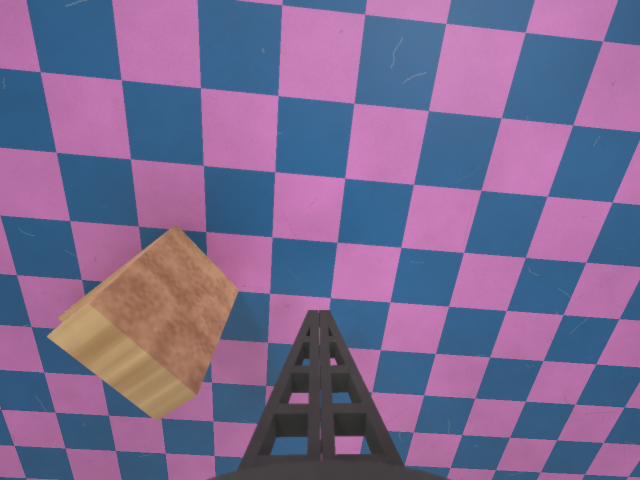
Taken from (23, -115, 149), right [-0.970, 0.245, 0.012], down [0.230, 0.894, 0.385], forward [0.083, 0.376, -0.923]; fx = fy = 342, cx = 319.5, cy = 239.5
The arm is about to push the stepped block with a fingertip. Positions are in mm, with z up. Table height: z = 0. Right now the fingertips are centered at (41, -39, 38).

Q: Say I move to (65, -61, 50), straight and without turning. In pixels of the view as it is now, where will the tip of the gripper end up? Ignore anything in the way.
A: (235, 301)

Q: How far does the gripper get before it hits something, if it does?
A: All the way
